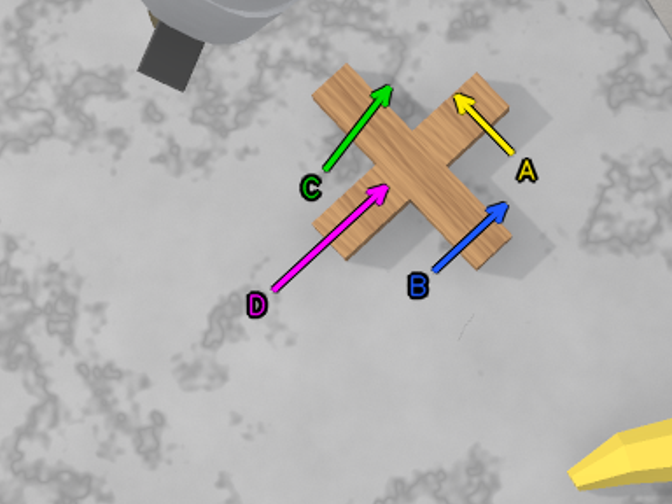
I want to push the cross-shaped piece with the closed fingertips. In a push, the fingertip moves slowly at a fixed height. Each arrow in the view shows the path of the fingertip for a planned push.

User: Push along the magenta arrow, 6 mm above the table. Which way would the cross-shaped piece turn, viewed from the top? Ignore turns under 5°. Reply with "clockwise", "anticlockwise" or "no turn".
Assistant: no turn
